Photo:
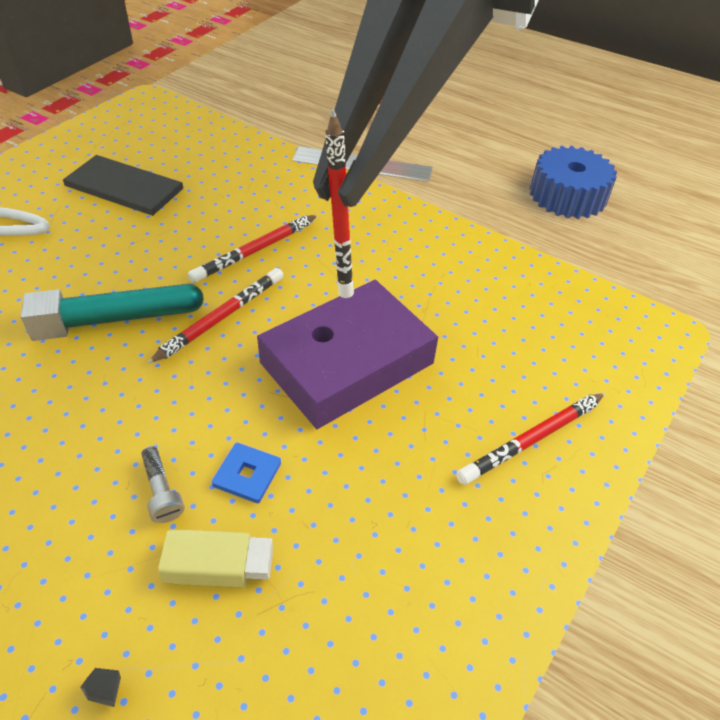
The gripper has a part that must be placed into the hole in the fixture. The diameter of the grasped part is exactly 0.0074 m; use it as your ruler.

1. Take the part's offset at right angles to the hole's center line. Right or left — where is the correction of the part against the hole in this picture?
Left

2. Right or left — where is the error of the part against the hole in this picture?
Right

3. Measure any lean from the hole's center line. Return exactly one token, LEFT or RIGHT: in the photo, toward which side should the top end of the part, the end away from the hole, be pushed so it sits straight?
RIGHT

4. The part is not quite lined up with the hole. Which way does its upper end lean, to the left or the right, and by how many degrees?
To the left, 4°

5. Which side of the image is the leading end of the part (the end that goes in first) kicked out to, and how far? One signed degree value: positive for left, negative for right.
-4°

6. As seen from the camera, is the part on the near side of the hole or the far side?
far

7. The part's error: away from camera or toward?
Away from the camera.

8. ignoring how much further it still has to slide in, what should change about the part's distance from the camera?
make it closer
